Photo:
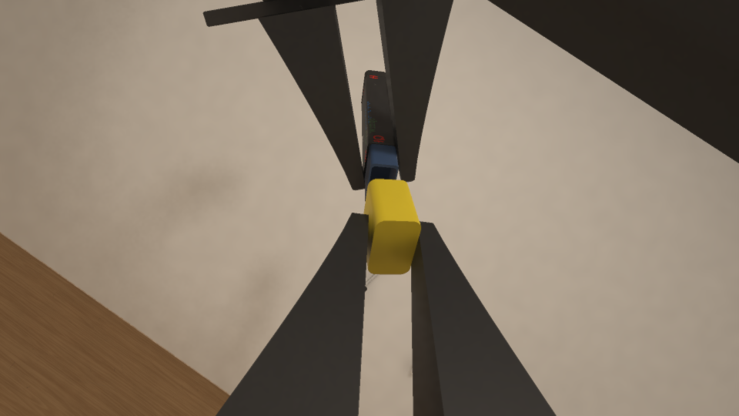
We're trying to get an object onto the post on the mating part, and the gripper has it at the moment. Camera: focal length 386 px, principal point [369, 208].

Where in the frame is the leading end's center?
[384, 206]
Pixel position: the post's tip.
[381, 185]
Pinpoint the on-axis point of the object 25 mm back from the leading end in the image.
[392, 244]
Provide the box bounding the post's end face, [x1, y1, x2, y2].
[364, 163, 399, 205]
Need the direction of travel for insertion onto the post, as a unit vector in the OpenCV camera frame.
[-0.02, -0.65, 0.76]
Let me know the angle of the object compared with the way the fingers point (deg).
8°
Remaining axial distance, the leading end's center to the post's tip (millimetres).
24.7 mm
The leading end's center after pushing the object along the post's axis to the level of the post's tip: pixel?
[381, 174]
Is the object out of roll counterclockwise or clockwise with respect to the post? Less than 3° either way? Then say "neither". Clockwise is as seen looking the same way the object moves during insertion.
neither
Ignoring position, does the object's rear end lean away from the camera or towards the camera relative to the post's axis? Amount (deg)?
Towards, 1°
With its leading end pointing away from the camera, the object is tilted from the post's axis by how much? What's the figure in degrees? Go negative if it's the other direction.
1
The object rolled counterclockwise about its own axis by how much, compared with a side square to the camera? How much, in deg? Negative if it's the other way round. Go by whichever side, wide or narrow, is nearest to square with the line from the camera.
-18
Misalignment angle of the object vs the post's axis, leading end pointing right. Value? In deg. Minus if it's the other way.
-5
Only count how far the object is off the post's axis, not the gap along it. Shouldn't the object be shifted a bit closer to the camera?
No
